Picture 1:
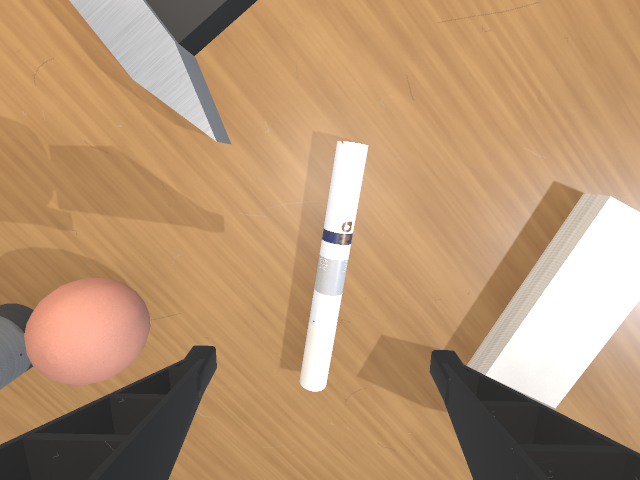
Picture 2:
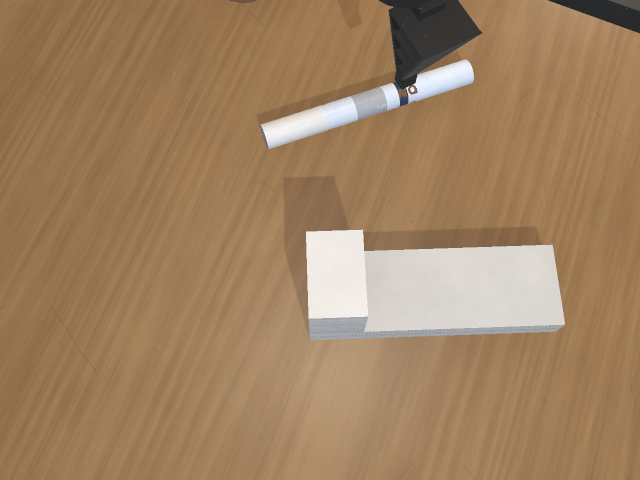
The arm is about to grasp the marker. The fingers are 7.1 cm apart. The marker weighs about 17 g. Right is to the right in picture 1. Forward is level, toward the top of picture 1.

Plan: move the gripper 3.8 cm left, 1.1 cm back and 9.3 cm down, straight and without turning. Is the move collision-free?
No.

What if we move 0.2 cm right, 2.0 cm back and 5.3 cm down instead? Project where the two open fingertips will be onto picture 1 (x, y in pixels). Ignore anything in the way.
[257, 334] and [399, 336]

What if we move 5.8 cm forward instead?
[202, 182] and [443, 185]

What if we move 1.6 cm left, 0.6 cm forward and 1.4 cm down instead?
[186, 321] and [376, 325]

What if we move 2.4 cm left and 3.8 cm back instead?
[157, 450] and [355, 454]
